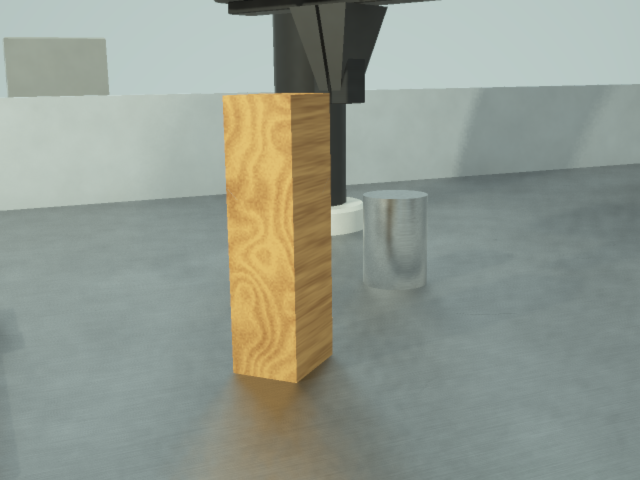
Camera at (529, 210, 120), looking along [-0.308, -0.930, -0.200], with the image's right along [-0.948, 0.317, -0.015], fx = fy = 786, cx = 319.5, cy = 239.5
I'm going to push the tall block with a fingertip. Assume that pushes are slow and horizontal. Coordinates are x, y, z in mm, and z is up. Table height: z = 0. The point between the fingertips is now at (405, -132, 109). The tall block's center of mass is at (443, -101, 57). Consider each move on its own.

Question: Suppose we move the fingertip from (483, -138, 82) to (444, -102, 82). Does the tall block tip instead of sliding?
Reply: Yes.

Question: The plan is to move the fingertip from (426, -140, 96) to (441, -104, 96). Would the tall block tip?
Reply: Yes.

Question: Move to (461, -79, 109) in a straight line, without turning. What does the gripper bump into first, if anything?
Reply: The tall block

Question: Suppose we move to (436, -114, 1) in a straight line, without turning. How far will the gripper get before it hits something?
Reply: About 39 mm
